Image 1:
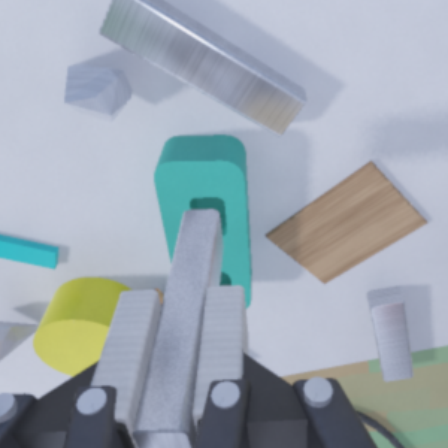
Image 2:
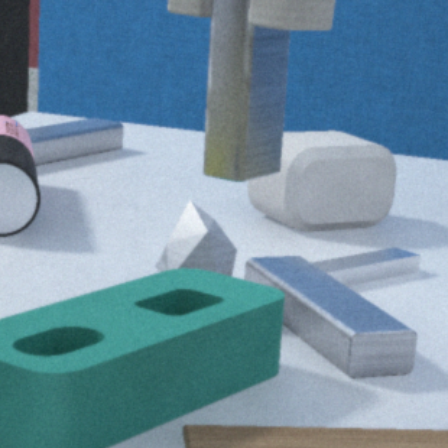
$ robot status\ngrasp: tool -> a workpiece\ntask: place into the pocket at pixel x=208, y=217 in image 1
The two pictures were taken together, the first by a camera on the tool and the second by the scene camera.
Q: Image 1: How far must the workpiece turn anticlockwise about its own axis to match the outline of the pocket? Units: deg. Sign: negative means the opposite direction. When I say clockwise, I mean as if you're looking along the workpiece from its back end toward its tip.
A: -1

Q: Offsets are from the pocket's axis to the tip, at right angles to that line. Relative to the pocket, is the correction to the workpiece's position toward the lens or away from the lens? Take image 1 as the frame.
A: Away from the lens

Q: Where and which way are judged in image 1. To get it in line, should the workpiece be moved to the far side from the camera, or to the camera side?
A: To the far side from the camera, 15 mm.

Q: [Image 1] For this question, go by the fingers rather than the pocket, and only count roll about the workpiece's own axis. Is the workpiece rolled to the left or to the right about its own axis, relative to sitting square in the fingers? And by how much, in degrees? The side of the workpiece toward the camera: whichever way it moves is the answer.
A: 0 deg

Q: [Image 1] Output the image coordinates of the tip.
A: (204, 230)

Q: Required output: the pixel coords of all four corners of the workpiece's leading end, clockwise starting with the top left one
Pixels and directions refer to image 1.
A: (182, 209), (218, 208), (224, 250), (190, 251)

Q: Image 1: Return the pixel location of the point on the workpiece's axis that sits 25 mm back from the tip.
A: (192, 301)

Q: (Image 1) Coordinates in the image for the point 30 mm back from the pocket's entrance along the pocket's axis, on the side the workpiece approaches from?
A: (198, 284)

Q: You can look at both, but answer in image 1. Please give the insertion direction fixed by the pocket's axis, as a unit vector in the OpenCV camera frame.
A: [-0.01, -0.62, 0.79]

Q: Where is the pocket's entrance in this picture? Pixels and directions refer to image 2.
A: (179, 301)

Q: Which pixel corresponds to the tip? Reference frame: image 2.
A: (242, 174)

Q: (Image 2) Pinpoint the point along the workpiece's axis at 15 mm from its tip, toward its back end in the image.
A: (246, 97)

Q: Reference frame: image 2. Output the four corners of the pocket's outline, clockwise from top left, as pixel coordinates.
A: (128, 304), (183, 287), (230, 299), (176, 317)

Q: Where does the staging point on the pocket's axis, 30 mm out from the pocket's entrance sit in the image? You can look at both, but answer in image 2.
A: (188, 148)

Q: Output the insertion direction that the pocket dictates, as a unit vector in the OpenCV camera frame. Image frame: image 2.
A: [-0.05, 0.95, 0.32]

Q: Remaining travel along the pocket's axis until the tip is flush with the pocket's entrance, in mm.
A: 24 mm

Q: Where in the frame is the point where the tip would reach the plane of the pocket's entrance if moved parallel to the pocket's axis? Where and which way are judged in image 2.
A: (234, 289)

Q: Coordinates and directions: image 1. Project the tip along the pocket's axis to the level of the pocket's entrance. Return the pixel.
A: (212, 181)
